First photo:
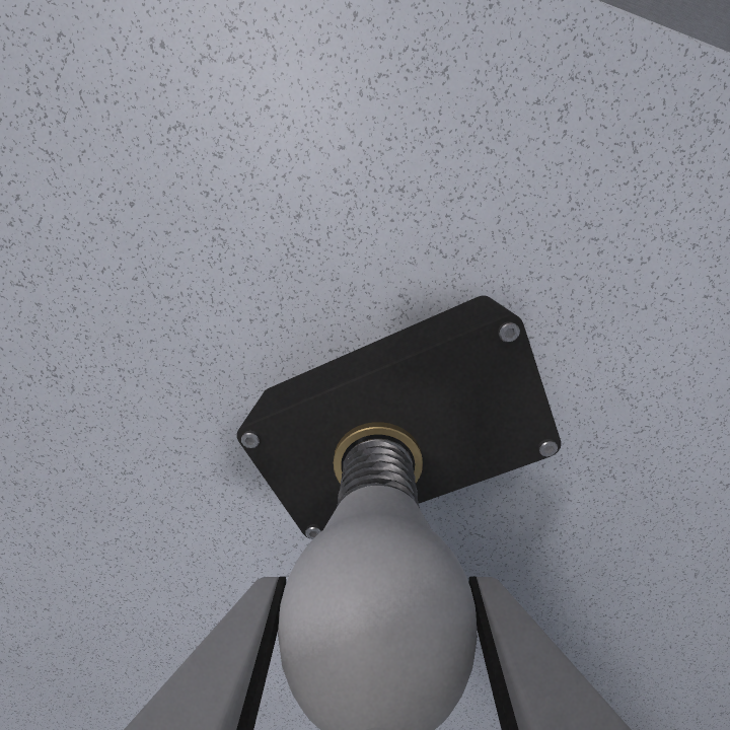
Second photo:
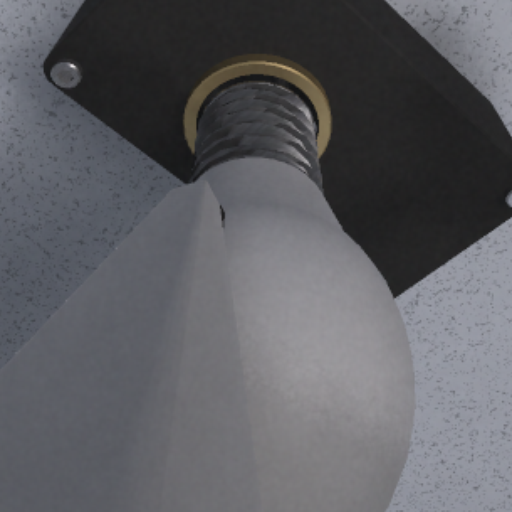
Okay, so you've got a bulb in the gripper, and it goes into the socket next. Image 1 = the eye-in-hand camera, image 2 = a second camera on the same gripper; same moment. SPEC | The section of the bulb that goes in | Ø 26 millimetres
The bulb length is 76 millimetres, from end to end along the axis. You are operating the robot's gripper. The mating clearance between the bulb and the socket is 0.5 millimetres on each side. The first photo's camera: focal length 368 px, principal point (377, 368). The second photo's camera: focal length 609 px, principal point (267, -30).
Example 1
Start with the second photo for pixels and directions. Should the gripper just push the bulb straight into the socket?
Yes. It's lined up and straight, so push it straight in.
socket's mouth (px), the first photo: (378, 466)
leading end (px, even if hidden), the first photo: (378, 466)
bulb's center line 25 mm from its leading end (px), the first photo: (377, 518)
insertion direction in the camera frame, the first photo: [0.00, -0.37, 0.93]
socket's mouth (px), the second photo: (257, 127)
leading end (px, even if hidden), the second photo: (257, 128)
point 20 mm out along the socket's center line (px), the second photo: (255, 192)
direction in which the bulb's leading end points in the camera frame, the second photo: [0.00, -0.37, 0.93]
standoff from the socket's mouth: 0.2 mm
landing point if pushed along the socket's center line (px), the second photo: (257, 127)
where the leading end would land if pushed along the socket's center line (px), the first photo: (378, 466)
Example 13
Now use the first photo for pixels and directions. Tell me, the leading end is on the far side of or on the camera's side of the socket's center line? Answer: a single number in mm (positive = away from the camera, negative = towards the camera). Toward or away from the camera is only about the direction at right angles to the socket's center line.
0.1
